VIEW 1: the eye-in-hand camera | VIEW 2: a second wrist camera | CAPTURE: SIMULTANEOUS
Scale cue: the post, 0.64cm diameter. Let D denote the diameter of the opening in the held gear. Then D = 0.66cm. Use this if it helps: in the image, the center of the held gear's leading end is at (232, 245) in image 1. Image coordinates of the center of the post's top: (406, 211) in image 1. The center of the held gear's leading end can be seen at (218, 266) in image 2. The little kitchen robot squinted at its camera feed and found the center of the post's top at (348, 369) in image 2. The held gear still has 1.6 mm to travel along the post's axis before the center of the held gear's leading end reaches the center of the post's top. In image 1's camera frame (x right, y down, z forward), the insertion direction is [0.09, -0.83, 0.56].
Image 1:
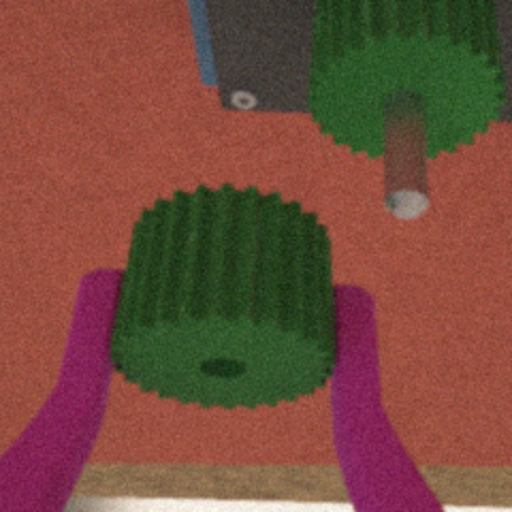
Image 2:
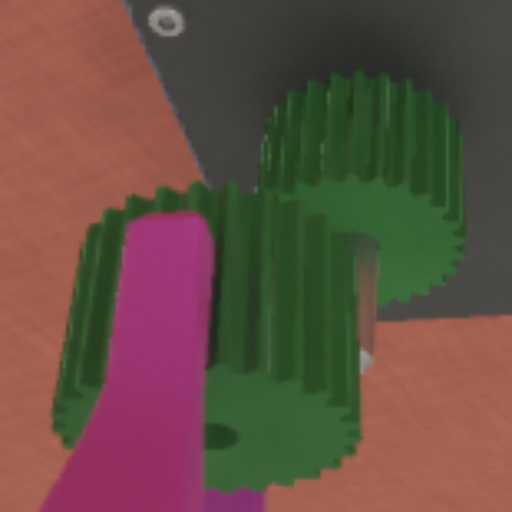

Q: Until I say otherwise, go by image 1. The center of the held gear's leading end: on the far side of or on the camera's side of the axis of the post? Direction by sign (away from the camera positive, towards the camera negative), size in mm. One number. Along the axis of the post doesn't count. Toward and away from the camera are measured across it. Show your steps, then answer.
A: Image 1: leading end at (232, 245), post at (406, 211)
Image 2: leading end at (218, 266), post at (348, 369)
Let g be the gap along the axis, d the offset away from image 1's camera, and s the offset to the right in image 1
s ≈ -25.5 mm
In image 1 it looks 4.8 mm out along the axis: 0.84 g + 0.54 d + 0.08 s = 4.8
In image 2 it looks -15.2 mm across the axis (right is positive): -0.98 d + 0.2 s = -15.2
Solving: g = 1.5 mm, d = 10.3 mm
=> 10.3

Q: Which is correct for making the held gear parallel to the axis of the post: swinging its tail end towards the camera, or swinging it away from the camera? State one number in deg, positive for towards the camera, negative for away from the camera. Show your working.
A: Leading end at (232, 245)
20 mm back along its center line: (223, 365)
If it were straight, that would be at (214, 368)
The difference has a component of 3.5 px towards the camera
At about 2.63 px/mm, that's 3.5 / 2.63 = 1.3 mm
Its tail end leans asin(1.3 / 20) = 4° that way, so its leading end points away from the camera
=> -4

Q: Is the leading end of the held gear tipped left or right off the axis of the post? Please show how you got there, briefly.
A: Leading end at (232, 245)
20 mm back along its center line: (223, 365)
If it were straight, that would be at (214, 368)
The difference has a component of 9.3 px right
At about 7.15 px/mm, that's 9.3 / 7.15 = 1.3 mm
Its tail end leans asin(1.3 / 20) = 4° that way, so its leading end points left
=> left

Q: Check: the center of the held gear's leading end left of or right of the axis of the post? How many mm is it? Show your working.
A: Leading end at (232, 245), post at (406, 211)
Gap along the axis ≈ 1.6 mm
Pushed straight on, it lands at (233, 236)
Its miss has a component of 170.6 px left
Scale that way ≈ 6.69 px/mm
Offset = 170.6 / 6.69 = 25.5 mm
=> left, 25.5 mm
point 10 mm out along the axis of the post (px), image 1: (407, 274)
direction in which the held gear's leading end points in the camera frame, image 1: [0.03, -0.79, 0.61]
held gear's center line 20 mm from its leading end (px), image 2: (207, 432)
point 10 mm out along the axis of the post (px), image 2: (344, 439)
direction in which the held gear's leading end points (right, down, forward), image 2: [0.03, -0.79, 0.61]
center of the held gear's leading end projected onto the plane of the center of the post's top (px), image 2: (220, 255)

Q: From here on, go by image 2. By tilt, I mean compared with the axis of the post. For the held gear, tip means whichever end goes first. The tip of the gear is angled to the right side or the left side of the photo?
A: It is angled to the left side.
